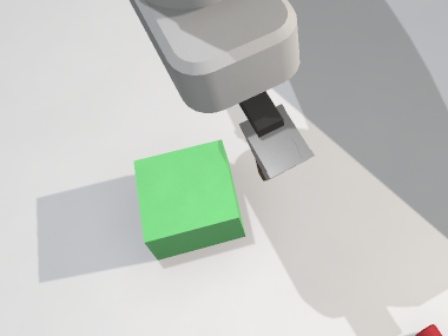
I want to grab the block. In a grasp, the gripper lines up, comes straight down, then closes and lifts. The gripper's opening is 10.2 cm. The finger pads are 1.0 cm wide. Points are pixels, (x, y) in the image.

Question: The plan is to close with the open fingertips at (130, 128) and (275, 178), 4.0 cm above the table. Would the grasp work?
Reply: No.
